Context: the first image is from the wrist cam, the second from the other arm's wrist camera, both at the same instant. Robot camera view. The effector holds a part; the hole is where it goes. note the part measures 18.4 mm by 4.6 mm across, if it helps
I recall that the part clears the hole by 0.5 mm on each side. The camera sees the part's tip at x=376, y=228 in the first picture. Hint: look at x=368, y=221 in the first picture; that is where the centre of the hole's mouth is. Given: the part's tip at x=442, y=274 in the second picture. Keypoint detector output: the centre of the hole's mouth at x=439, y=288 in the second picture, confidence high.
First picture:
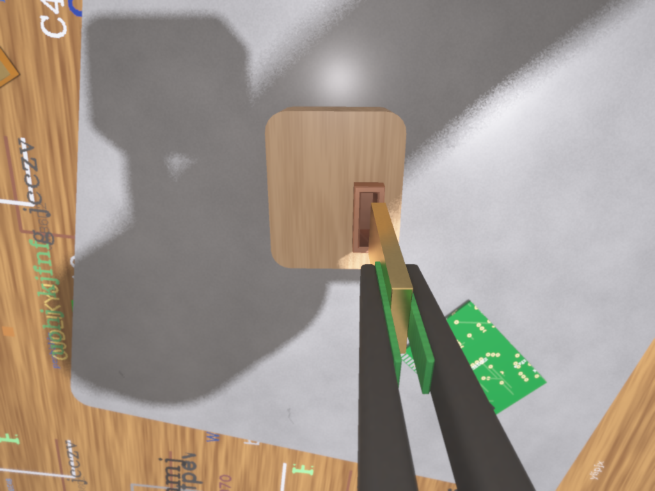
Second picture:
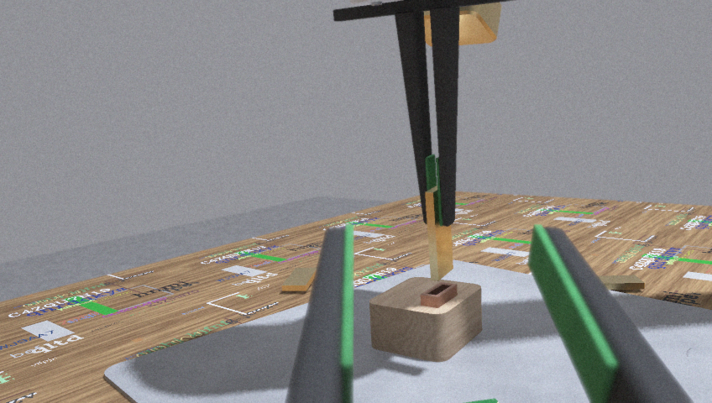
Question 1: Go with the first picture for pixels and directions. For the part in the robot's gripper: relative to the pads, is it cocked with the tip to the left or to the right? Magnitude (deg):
0°

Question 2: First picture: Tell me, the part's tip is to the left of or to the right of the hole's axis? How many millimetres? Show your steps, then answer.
Tip at x=376, y=228, hole at x=368, y=221
Gap along the axis ≈ 8.3 mm
Pushed straight in, it lands at x=374, y=220
Its miss has a component of 6.1 px to the right
Scale that way ≈ 2.93 px/mm
Offset = 6.1 / 2.93 = 2.1 mm
Final answer: 2.1 mm right

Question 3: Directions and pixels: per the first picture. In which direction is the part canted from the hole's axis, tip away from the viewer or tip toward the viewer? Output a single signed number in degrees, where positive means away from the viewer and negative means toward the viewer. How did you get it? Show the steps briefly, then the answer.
If it were straight, the part would be seen about 20° from end-on
It's seen about 27° from end-on
Its rear end leans 27 - 20 = 7° away from the viewer, so its tip points toward the viewer
Final answer: -7
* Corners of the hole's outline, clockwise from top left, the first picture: x=361, y=193, x=377, y=193, x=375, y=247, x=359, y=247
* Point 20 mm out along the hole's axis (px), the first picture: x=372, y=242
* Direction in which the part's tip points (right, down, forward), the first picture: [0.00, -0.47, 0.88]
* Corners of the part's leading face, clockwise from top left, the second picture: x=430, y=280, x=445, y=267, x=453, y=268, x=438, y=281
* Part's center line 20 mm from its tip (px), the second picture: x=440, y=239
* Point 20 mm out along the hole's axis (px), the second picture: x=437, y=253
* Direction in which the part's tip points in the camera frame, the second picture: [0.09, 0.96, 0.26]
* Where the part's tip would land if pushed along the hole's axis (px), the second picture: x=442, y=289

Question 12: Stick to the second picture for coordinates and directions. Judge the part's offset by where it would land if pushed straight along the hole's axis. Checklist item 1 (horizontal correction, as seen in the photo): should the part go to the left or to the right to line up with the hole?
Left

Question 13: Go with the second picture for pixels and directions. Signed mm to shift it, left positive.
2.0 mm
